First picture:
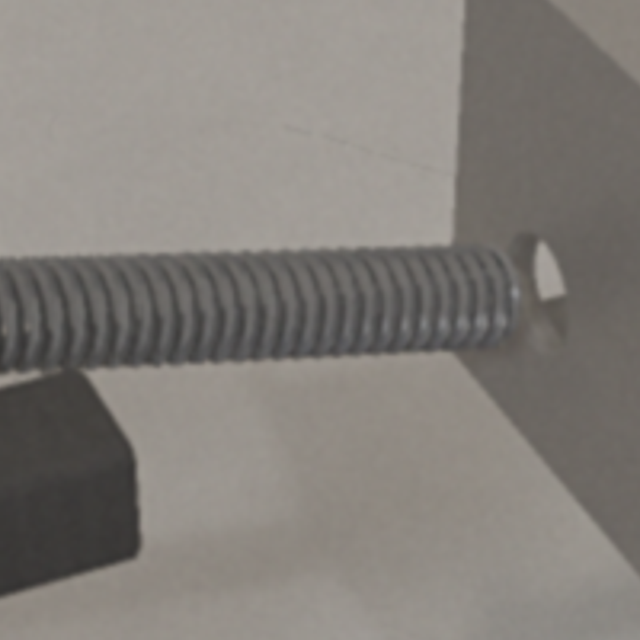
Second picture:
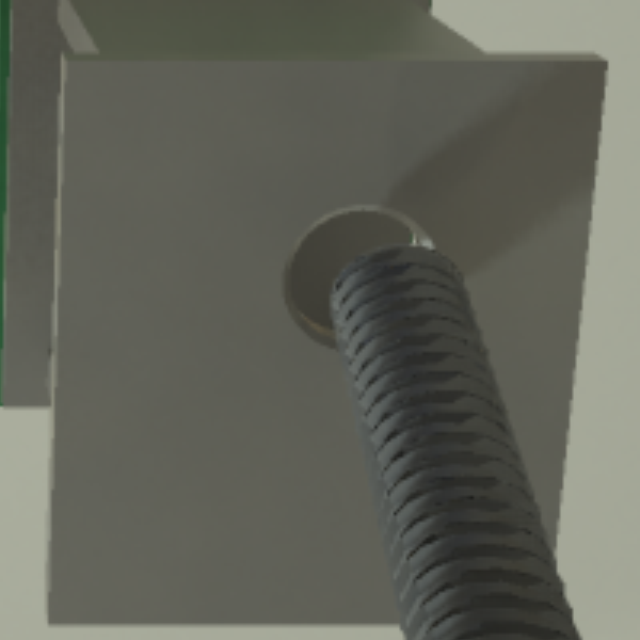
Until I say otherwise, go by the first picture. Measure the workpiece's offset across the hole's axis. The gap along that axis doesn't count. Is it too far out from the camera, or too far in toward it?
Too far out from the camera, 1.1 mm.
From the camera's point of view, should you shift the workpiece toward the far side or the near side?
The near side
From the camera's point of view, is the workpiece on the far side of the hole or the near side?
The far side
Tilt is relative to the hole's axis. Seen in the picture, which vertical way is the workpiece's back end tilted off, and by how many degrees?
Up, 9°
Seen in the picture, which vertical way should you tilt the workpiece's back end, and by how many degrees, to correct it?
Down, 9°
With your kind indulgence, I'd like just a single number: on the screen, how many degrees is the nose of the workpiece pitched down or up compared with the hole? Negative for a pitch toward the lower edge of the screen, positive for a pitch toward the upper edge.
-9°
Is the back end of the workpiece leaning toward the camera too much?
Yes
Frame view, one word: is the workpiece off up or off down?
up
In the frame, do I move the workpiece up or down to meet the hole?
down
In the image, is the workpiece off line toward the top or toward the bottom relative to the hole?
Toward the top
